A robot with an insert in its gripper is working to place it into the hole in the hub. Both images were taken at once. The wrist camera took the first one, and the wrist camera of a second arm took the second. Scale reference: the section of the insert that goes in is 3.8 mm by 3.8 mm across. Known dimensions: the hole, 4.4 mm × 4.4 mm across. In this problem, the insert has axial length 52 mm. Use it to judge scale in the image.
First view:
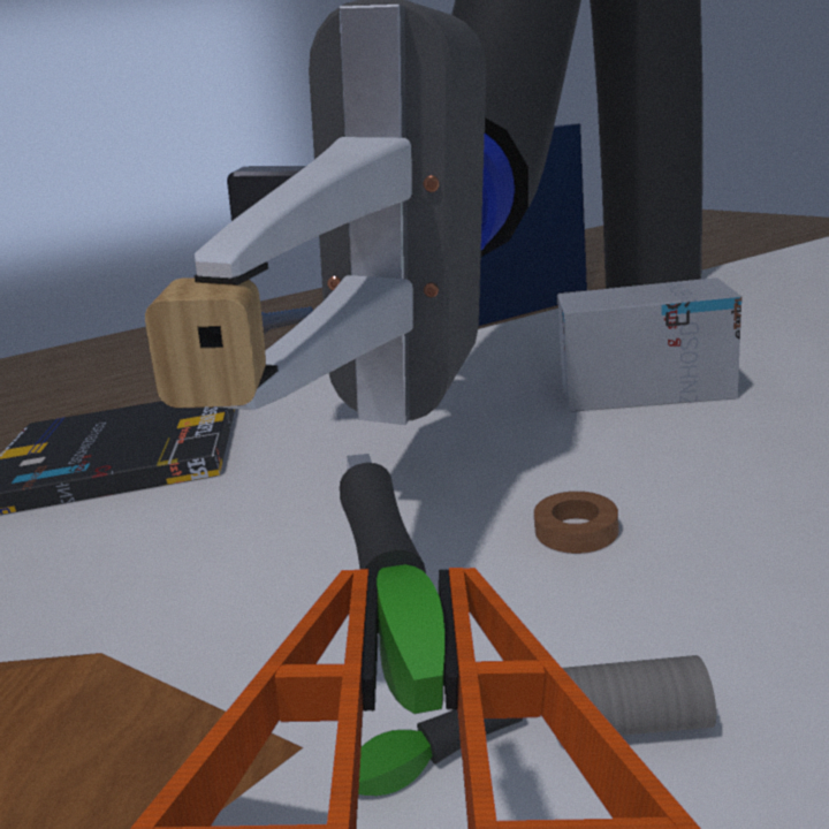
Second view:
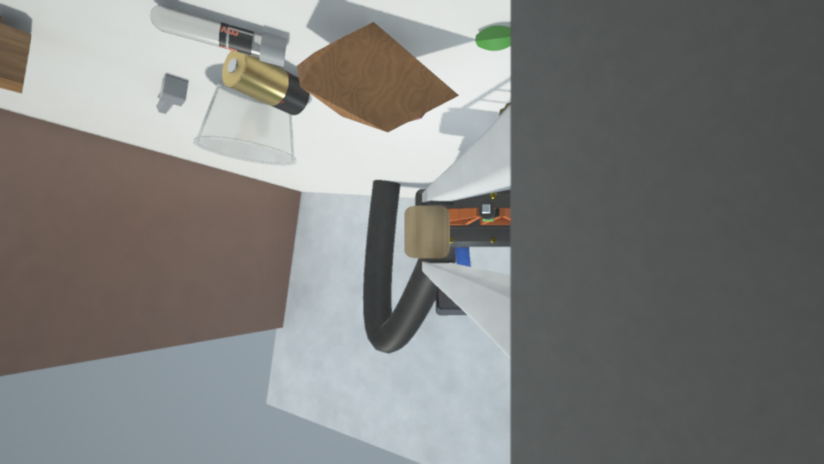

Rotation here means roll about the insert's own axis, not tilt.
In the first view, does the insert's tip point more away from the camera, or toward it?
away
